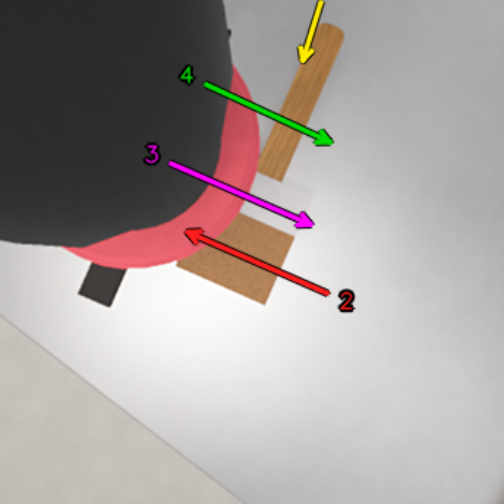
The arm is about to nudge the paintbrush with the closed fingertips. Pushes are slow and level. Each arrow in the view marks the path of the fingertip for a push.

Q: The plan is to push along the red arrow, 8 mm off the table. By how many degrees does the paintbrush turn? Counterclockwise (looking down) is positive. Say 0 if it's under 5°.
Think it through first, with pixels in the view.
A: The push goes from [327, 293] to [187, 232].
In the view, it goes mostly left.
The center of mass is at [262, 186].
The push's line passes below the center of mass.
Pushing left, below the center of mass, turns it clockwise.
Answer: -36
